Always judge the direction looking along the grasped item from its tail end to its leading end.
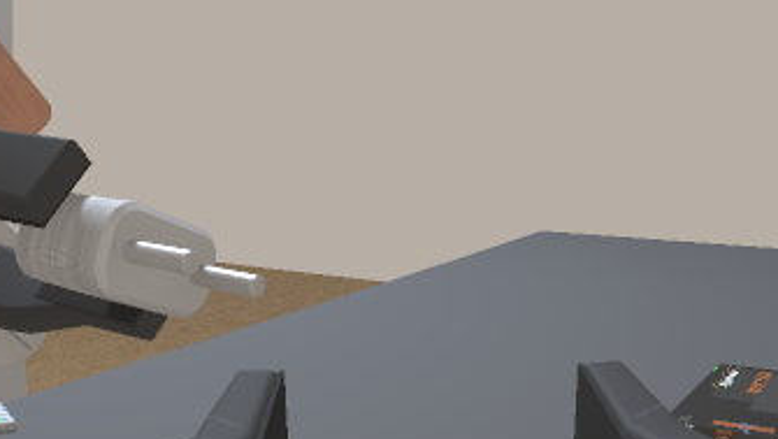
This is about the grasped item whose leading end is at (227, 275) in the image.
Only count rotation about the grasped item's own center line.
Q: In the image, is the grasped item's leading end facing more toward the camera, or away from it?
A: Toward
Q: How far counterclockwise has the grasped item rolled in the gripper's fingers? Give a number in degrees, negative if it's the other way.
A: -24
